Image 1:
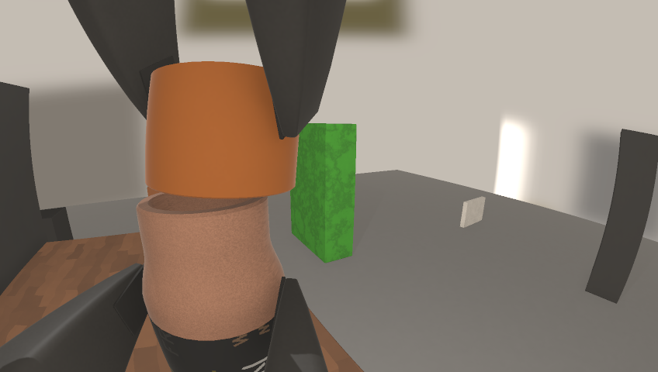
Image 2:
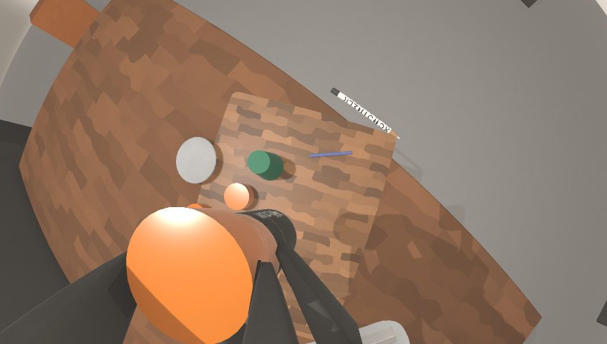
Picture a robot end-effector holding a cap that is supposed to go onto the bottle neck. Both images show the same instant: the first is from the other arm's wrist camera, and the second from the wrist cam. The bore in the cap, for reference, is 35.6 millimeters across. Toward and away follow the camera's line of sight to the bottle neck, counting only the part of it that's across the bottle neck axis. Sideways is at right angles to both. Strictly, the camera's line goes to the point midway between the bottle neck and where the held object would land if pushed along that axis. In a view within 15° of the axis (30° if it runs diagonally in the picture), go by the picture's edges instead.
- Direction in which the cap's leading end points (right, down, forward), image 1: [-0.09, 0.98, 0.16]
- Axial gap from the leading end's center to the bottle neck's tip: 3.3 mm
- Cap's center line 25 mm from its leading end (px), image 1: (227, 82)
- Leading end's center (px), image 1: (220, 181)
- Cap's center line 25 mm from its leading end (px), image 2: (181, 280)
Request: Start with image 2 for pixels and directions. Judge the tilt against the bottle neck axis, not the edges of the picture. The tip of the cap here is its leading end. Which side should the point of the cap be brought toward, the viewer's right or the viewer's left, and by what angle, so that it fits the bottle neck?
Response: The viewer's right, 5°
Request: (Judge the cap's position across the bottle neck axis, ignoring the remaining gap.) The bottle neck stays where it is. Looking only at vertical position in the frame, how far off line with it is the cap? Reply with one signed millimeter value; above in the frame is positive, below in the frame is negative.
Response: +4.5 mm
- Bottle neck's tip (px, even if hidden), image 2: (212, 271)
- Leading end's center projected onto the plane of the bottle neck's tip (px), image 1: (221, 193)
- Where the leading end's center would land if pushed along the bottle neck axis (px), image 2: (218, 260)
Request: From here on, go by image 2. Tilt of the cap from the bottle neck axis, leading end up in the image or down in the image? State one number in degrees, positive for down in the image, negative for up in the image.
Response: 2
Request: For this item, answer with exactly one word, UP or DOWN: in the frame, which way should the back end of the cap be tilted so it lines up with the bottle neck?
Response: DOWN
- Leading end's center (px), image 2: (214, 262)
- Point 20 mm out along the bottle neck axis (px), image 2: (184, 287)
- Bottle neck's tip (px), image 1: (201, 196)
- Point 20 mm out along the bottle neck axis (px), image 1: (197, 115)
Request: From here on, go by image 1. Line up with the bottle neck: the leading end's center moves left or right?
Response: Left
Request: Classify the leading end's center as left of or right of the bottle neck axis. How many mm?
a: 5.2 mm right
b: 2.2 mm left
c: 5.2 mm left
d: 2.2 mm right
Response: a
